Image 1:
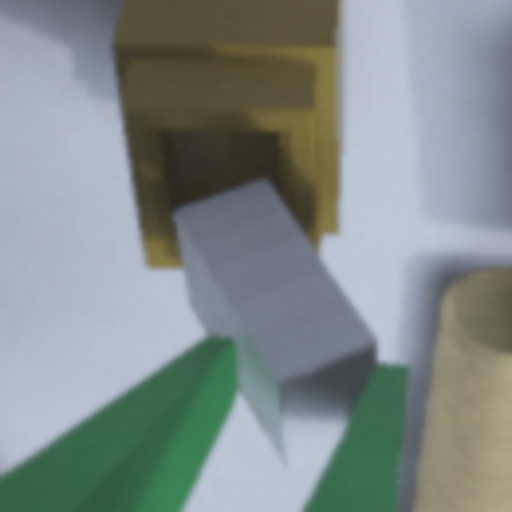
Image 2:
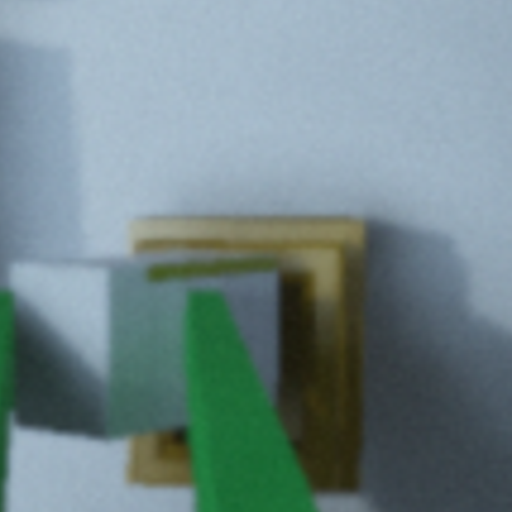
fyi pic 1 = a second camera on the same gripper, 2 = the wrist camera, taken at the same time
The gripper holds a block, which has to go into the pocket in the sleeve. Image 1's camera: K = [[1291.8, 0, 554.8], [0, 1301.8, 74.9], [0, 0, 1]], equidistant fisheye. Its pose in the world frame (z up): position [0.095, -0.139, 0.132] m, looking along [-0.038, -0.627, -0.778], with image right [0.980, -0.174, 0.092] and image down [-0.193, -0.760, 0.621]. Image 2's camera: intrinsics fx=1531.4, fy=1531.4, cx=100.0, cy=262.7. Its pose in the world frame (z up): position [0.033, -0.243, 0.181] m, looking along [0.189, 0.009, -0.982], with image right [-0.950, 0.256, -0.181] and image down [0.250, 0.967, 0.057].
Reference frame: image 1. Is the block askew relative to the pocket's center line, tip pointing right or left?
Left

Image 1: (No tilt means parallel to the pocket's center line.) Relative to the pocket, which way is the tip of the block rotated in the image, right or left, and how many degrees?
Left, 28 degrees

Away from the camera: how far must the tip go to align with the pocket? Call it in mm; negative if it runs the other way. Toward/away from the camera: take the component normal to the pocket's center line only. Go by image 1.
-4.1

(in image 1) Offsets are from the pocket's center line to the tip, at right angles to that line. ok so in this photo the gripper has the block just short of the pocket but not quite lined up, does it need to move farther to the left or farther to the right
farther to the left

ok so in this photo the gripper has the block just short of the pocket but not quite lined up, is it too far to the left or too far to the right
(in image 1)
too far to the right
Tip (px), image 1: (225, 241)
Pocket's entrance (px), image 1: (223, 196)
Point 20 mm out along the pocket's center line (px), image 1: (205, 338)
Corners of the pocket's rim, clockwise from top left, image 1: (157, 137), (278, 139), (286, 251), (173, 249)
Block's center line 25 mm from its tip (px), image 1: (328, 403)
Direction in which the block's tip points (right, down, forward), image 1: [-0.56, -0.55, 0.62]
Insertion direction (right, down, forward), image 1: [-0.09, -0.62, 0.78]
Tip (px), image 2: (232, 326)
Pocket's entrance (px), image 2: (235, 366)
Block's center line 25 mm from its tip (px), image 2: (64, 349)
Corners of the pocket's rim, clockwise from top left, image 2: (170, 281), (301, 283), (299, 452), (169, 447)
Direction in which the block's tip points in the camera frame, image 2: [0.63, -0.05, 0.77]
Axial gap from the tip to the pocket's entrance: 2.6 mm
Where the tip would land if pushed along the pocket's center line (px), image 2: (234, 324)
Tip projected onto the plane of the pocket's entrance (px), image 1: (227, 224)

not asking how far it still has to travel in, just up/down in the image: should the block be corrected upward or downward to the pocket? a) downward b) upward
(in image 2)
a

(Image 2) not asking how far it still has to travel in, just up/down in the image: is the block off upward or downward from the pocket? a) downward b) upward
b
